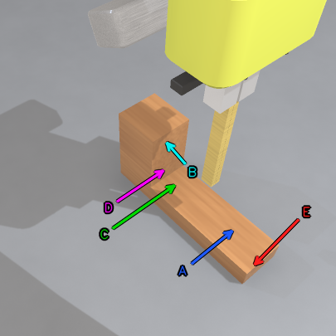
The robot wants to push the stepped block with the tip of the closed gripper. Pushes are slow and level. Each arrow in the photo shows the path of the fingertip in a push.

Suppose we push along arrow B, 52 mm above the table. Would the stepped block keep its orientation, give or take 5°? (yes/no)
yes
